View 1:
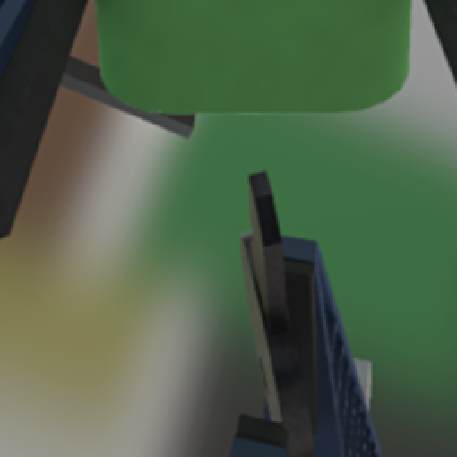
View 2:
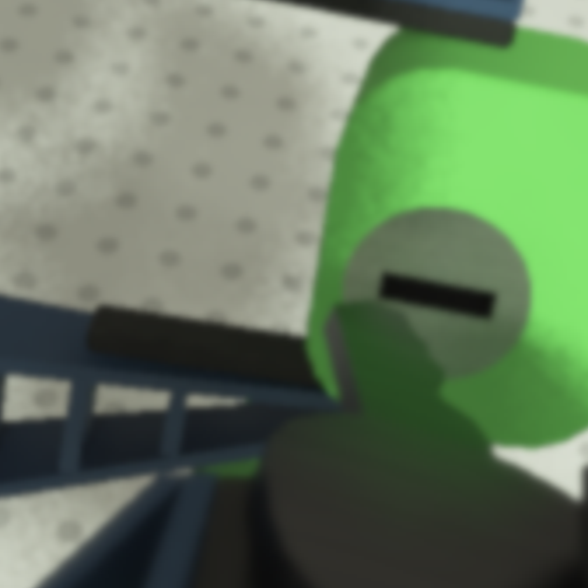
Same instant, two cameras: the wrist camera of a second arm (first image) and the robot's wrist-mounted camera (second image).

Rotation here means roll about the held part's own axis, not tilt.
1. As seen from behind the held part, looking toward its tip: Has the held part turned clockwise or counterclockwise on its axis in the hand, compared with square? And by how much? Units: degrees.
clockwise, 26 degrees
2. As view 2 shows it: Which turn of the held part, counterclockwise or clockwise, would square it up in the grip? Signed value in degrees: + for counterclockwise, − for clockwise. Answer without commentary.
+26
